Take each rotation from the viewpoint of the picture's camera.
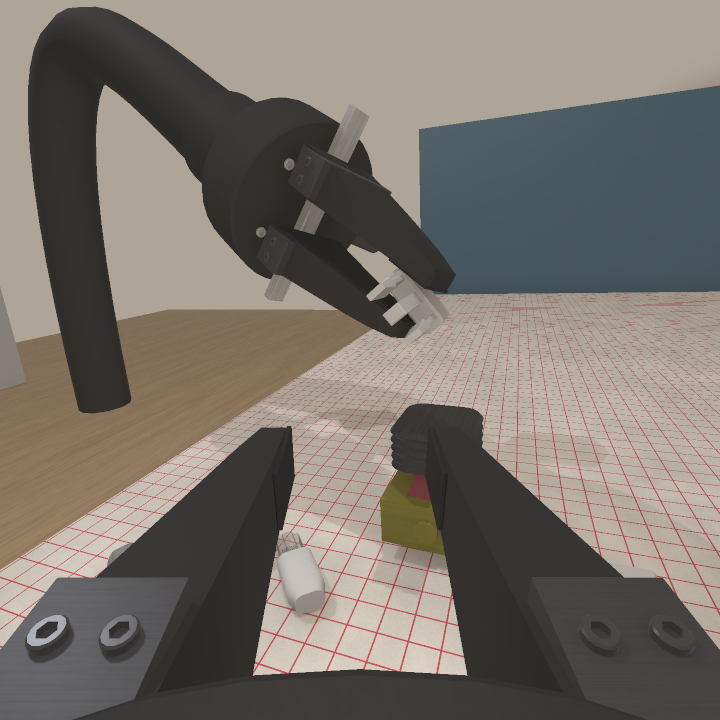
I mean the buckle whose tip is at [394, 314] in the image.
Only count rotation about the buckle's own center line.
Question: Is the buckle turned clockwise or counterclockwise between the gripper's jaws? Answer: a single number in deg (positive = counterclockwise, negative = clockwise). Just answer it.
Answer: -18
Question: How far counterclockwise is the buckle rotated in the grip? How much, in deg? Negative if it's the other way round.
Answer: -18
